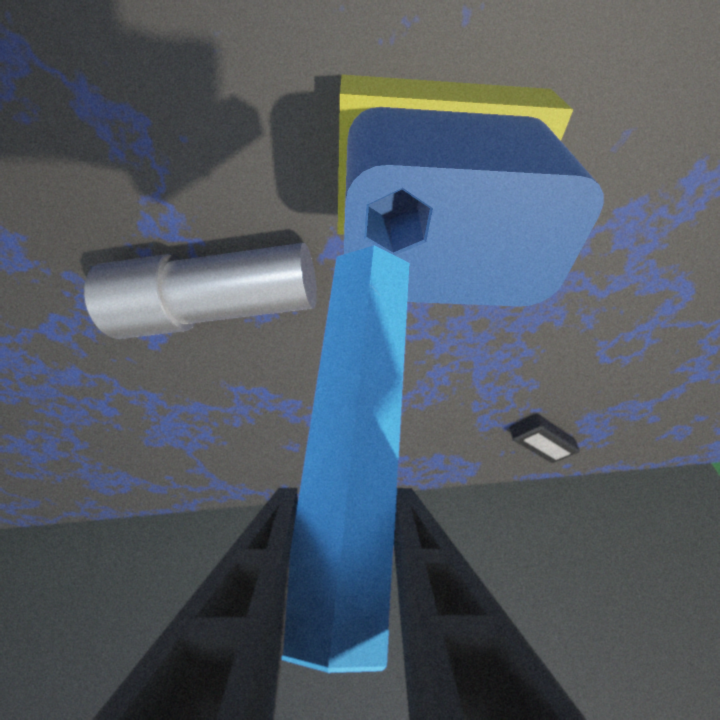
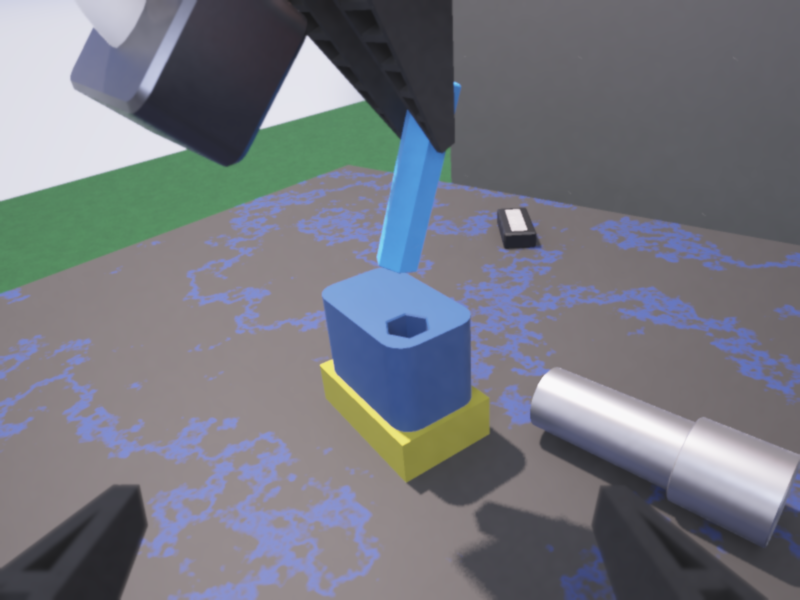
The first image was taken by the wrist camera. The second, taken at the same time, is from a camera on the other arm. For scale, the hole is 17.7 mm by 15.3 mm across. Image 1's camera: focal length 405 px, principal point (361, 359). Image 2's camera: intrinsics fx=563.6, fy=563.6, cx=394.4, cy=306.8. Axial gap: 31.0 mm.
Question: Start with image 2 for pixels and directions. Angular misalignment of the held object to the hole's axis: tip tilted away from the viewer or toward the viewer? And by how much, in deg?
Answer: 4° toward

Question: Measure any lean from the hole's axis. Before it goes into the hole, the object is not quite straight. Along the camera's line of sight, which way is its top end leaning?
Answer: Away from the camera

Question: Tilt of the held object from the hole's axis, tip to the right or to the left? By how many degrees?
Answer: 16° left

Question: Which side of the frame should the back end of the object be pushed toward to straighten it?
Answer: Left

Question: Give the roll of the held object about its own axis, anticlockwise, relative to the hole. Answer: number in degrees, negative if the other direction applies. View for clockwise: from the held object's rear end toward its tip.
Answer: 2

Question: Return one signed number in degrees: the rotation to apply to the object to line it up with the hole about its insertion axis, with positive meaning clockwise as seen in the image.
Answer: 2

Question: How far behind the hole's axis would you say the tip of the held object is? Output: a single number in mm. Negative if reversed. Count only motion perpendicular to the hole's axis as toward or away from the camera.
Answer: -10.8

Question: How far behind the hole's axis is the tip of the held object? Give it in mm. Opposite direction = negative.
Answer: -10.8

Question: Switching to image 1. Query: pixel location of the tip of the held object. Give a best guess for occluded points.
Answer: (372, 271)

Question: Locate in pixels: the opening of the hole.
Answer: (397, 224)

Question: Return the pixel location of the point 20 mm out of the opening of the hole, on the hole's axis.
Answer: (403, 271)

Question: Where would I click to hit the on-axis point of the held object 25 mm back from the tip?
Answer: (359, 393)

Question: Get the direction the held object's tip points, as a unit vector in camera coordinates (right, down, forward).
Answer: [0.10, -0.89, 0.44]

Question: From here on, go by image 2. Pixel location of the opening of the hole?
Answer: (407, 325)

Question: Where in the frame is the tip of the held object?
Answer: (396, 265)

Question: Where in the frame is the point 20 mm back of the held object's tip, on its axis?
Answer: (408, 209)

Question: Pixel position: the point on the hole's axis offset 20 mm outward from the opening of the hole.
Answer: (403, 279)

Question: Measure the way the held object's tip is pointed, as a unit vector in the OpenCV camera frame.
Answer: [-0.20, 0.89, 0.42]

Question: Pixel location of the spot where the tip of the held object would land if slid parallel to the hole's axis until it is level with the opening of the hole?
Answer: (403, 341)

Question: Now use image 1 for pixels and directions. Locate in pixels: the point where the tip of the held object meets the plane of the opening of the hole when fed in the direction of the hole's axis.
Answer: (368, 193)

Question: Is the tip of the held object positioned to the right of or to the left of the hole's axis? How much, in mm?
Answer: 6.4 mm left

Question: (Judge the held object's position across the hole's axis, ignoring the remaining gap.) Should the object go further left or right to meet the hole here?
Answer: right

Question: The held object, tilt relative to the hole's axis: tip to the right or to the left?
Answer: right

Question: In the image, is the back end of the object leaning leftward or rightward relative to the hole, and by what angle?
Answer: Leftward, 8°
